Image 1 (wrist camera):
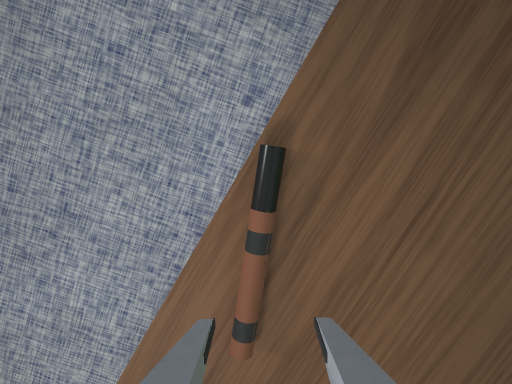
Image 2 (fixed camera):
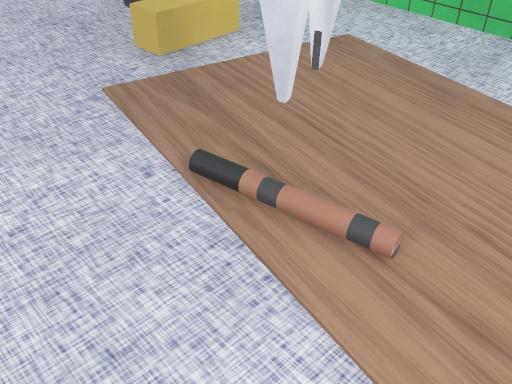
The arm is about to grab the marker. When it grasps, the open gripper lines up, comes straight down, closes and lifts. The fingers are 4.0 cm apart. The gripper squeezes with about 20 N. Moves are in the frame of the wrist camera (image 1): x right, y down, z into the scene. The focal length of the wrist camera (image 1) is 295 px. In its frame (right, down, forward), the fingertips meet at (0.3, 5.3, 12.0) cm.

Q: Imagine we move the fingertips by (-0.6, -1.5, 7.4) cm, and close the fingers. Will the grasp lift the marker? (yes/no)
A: yes

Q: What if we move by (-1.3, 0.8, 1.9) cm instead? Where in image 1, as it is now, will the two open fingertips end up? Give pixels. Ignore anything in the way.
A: (193, 320) and (278, 319)

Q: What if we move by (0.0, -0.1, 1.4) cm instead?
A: (219, 305) and (308, 304)

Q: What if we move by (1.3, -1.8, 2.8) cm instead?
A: (249, 261) and (329, 259)

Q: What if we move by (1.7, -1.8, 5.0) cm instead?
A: (256, 253) and (325, 252)
